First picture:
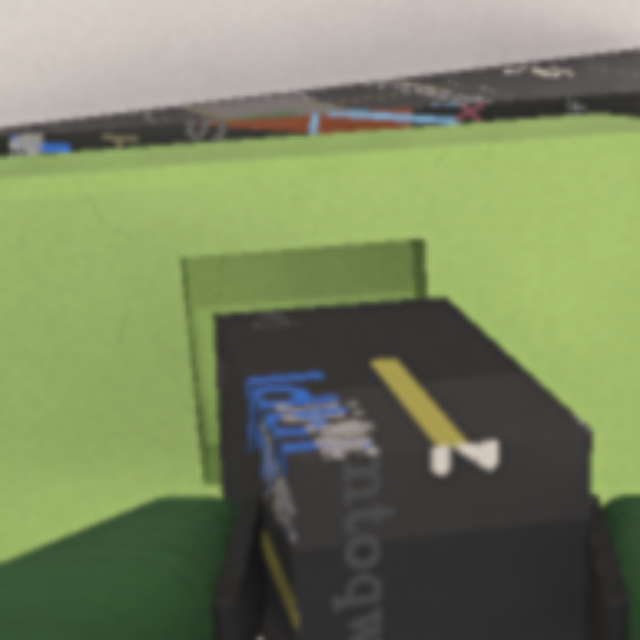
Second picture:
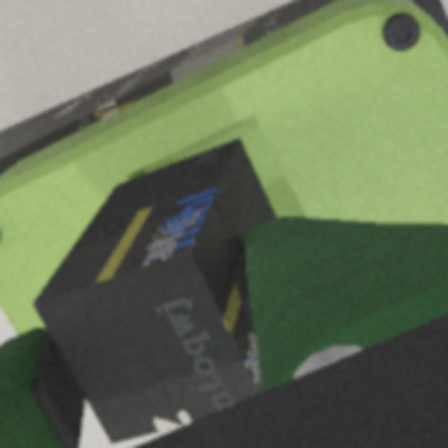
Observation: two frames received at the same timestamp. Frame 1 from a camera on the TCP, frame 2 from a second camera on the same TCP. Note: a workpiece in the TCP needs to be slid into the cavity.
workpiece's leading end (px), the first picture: [334, 416]
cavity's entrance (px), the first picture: [312, 364]
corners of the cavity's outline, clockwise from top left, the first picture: [180, 257], [425, 238], [436, 463], [203, 486]
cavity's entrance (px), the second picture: [221, 206]
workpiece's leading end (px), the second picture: [205, 221]
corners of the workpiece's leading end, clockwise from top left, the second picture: [116, 184], [240, 136], [297, 259], [174, 298]
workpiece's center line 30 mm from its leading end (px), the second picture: [153, 340]
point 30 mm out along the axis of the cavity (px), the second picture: [209, 301]
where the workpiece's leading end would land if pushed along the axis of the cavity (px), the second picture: [209, 198]
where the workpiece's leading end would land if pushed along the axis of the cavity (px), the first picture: [326, 382]
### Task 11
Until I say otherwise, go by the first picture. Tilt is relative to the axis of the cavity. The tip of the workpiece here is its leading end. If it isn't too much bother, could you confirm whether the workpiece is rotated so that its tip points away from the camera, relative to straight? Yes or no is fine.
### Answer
No
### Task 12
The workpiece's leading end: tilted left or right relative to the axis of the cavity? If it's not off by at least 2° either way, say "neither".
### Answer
left
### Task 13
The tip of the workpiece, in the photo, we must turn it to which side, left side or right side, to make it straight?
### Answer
right
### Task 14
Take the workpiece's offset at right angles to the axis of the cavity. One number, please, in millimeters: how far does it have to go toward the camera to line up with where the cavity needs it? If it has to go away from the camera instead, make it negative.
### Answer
+1.9 mm
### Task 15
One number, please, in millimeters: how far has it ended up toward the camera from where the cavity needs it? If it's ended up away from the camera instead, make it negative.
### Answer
-1.9 mm
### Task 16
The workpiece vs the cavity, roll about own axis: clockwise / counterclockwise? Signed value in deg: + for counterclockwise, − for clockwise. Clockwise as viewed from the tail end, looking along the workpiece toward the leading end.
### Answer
-3
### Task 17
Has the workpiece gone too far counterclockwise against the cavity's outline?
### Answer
No
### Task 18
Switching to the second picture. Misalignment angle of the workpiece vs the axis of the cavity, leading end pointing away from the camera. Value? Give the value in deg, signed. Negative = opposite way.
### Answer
-4
